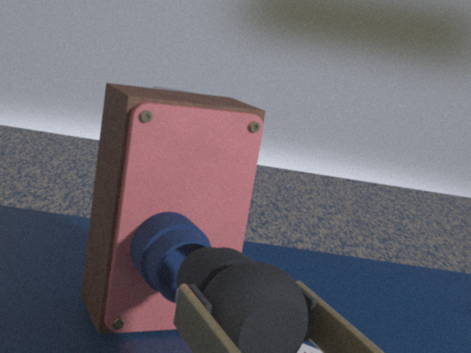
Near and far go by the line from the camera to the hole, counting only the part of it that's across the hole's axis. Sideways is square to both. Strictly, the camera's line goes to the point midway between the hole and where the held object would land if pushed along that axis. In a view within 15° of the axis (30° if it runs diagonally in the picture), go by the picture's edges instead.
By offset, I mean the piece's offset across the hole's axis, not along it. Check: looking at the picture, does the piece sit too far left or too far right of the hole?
Too far right
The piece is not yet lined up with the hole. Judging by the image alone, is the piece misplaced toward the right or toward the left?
Toward the right
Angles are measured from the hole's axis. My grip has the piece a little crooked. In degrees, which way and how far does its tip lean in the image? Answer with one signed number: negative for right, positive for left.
3°
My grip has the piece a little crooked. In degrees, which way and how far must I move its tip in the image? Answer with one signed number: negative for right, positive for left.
-3°
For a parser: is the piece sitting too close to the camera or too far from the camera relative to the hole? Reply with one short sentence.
It is too close to the camera.
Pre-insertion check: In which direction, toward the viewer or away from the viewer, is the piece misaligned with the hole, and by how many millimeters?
Toward the viewer, 1.9 mm
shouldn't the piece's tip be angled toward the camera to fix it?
yes
